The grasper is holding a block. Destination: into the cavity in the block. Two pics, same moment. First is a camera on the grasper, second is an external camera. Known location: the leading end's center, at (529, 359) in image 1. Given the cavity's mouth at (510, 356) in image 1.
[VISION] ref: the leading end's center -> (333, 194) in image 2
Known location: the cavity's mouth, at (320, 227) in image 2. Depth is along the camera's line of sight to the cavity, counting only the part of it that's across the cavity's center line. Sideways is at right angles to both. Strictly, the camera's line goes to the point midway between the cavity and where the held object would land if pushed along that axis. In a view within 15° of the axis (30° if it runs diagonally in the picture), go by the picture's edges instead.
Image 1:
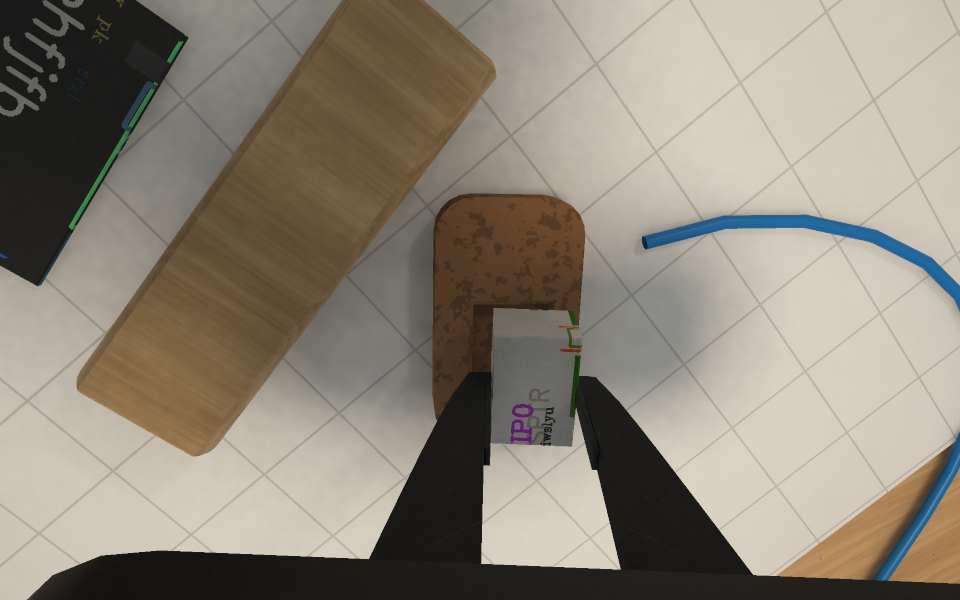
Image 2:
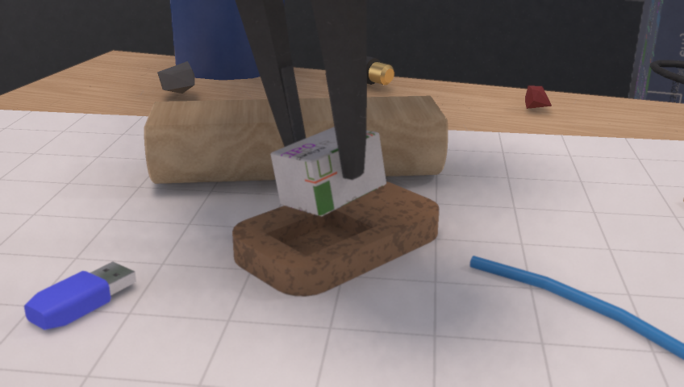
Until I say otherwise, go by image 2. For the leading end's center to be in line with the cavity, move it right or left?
left
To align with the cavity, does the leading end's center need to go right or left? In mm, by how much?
5.1 mm left
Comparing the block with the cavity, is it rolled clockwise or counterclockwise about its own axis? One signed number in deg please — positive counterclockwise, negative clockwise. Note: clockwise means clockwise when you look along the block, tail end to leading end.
0
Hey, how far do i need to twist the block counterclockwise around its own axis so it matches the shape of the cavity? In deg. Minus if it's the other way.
0
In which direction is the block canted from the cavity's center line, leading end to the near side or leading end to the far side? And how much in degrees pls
3 degrees to the near side
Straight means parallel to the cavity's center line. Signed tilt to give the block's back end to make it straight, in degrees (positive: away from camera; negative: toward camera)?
-3°
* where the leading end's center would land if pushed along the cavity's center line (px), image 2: (333, 227)
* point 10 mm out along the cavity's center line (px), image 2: (320, 203)
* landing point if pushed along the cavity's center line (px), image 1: (521, 345)
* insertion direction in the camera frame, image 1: [-0.13, -0.26, 0.96]
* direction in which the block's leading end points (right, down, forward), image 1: [0.02, -0.34, 0.94]
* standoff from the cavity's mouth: 13.3 mm
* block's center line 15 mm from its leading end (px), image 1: (532, 383)
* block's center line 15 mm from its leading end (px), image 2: (327, 156)
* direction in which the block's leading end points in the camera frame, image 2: [0.16, 0.92, 0.36]
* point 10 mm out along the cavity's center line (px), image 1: (515, 368)
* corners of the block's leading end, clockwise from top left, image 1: (495, 309), (571, 311), (562, 408), (491, 405)
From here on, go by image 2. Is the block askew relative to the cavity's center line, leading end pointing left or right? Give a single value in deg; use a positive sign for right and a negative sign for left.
9
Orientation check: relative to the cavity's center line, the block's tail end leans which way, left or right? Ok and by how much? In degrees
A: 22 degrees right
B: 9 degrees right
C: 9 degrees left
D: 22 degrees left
C
